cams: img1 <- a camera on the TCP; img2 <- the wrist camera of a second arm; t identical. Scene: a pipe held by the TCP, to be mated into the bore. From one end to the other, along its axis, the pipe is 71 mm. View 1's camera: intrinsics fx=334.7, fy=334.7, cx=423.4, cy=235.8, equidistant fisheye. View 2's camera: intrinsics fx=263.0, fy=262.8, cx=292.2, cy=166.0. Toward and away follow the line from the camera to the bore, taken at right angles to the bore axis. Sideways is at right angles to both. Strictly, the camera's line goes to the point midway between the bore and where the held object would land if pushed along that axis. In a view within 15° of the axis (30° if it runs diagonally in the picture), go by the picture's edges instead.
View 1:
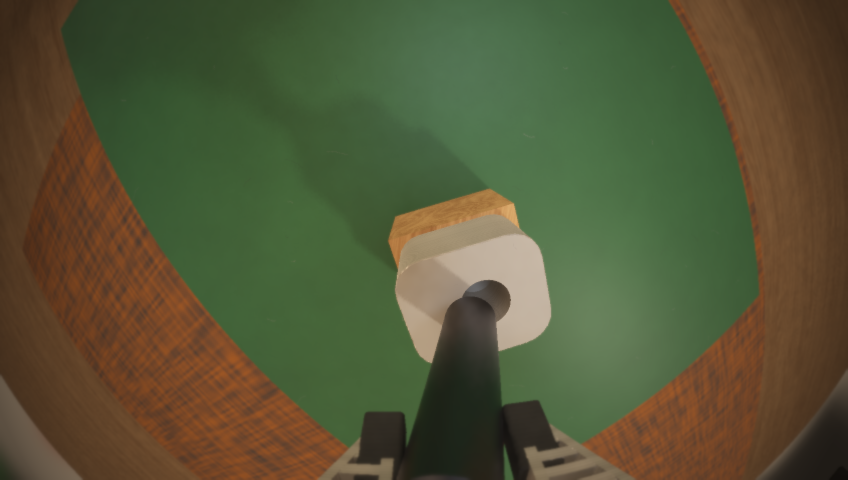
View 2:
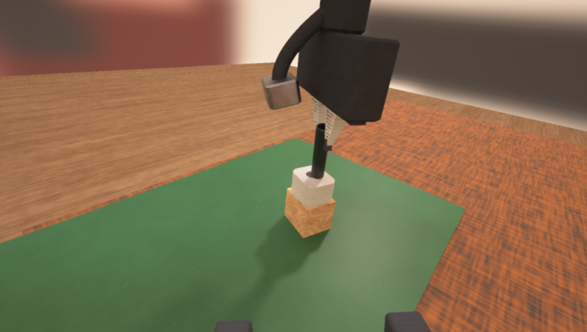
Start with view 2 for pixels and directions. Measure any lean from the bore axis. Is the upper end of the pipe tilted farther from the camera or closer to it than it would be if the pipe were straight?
closer
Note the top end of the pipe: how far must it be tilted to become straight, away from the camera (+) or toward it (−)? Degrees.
12°
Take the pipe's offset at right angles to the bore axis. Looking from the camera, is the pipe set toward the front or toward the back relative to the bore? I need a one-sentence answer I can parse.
It is set toward the front.
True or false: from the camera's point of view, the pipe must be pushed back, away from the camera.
True
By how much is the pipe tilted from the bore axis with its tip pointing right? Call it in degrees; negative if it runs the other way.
1
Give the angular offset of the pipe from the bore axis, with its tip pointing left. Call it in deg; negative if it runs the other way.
-1
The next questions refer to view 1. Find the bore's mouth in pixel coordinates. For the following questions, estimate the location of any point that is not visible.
(485, 303)
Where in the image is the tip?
(470, 320)
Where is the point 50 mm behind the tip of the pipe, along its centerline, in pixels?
(459, 423)
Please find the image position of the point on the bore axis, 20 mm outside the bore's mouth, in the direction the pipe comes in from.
(499, 335)
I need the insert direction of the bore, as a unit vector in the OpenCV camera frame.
[-0.02, -0.26, 0.96]
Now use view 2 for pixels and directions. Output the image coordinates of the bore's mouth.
(312, 174)
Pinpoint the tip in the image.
(317, 174)
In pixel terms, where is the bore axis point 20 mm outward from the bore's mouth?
(314, 160)
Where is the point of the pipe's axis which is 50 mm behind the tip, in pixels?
(321, 142)
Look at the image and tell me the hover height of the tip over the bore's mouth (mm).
2.9 mm
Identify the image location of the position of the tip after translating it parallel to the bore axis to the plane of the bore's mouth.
(317, 176)
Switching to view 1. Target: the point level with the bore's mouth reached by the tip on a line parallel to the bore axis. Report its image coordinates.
(469, 315)
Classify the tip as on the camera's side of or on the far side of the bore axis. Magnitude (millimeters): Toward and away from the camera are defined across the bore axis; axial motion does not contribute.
far side, 2.3 mm
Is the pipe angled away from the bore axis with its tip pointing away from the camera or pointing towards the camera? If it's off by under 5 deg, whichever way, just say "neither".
away
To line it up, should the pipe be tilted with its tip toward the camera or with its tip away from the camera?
Tilt it 9° with its tip toward the camera.
